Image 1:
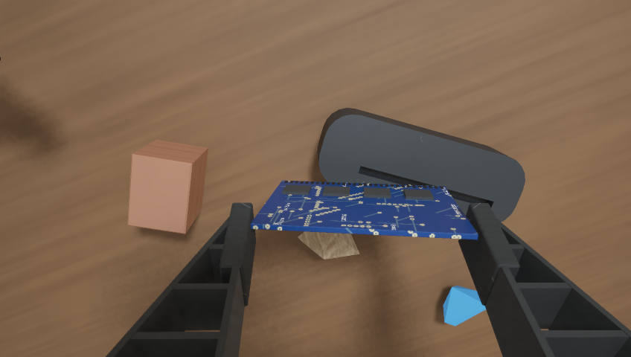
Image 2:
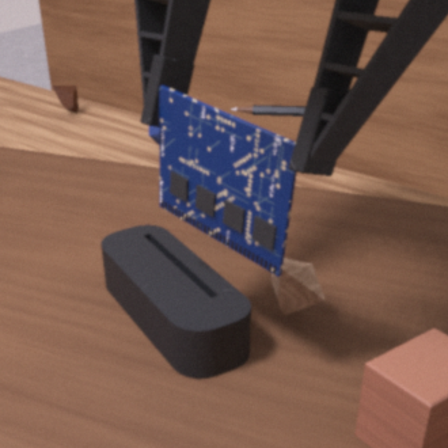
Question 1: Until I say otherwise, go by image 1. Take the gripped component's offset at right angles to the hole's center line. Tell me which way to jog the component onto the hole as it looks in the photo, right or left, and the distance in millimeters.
Right, 32.8 millimeters
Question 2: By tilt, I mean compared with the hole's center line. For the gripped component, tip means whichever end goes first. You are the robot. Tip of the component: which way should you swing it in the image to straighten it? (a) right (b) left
b
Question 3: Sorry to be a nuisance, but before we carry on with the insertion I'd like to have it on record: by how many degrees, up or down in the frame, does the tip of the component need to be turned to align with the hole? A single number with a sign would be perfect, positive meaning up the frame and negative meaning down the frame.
+2°
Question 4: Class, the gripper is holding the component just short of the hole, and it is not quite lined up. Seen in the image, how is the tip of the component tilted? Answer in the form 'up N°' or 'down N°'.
down 2°
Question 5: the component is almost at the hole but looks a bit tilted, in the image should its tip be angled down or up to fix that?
its tip should be angled up.
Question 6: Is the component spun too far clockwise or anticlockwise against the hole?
anticlockwise
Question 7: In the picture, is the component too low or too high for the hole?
It's too high in the picture.
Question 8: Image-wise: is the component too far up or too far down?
Too far up
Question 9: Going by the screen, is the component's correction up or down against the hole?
The correction is down on the screen.
